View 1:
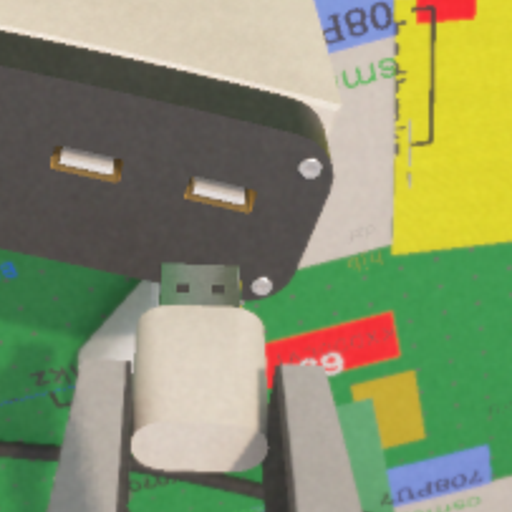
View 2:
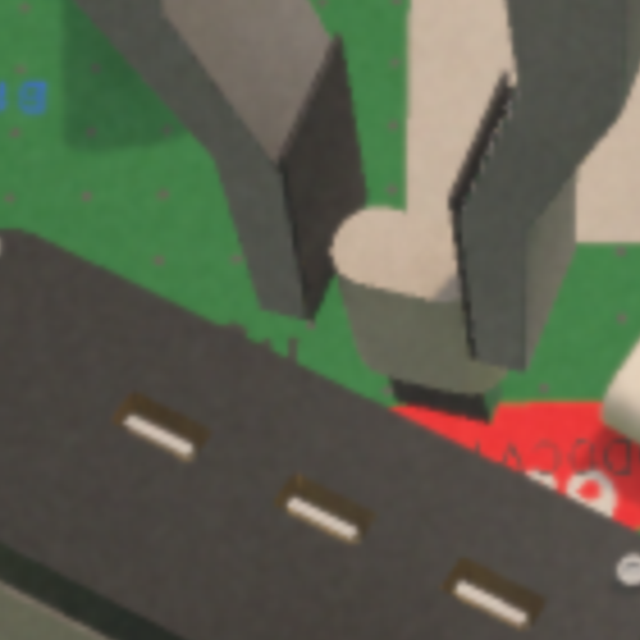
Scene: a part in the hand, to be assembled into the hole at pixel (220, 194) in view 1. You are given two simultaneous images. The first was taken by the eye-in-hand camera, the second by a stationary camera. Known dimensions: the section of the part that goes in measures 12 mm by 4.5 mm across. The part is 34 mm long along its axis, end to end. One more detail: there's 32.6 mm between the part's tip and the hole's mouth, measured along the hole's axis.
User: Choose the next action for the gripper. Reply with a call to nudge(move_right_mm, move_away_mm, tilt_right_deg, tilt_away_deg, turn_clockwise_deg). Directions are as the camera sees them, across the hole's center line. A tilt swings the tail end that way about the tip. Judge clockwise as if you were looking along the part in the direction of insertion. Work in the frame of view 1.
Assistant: nudge(3.9, 7.8, 0, -2, 13)
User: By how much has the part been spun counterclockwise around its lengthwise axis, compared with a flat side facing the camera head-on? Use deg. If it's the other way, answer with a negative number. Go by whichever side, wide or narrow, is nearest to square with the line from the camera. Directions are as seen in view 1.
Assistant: -3
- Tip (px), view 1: (199, 274)
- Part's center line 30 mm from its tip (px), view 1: (199, 425)
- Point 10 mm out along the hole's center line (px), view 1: (222, 227)
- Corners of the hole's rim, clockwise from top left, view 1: (190, 175), (258, 191), (249, 213), (183, 198)
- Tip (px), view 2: (449, 398)
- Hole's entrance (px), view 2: (494, 593)
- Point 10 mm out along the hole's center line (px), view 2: (485, 554)
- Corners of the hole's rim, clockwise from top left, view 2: (462, 555), (549, 599), (527, 632), (439, 588)
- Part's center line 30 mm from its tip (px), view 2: (415, 271)
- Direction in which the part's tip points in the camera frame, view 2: [0.06, 0.55, 0.83]
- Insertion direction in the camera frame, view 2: [0.05, 0.58, 0.81]
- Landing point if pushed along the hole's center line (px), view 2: (479, 532)
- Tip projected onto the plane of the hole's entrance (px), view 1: (197, 158)
